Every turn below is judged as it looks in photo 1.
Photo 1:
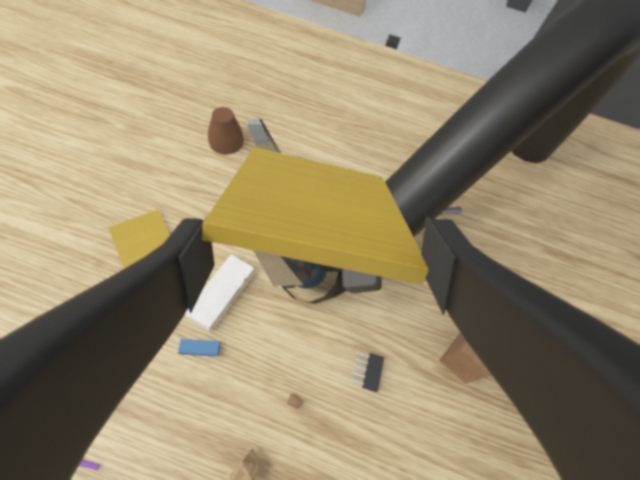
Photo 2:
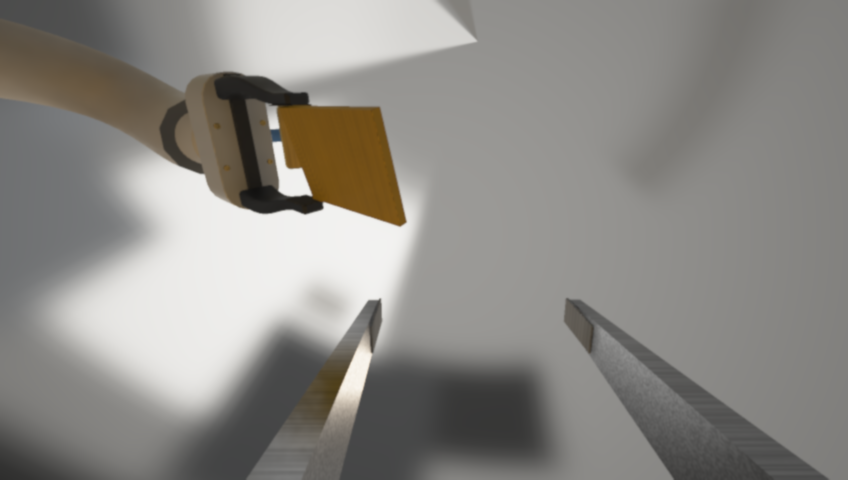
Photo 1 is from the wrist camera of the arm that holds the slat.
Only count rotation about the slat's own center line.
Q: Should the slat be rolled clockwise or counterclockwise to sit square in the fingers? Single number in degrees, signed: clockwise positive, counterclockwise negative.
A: -13

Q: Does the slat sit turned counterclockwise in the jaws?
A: No
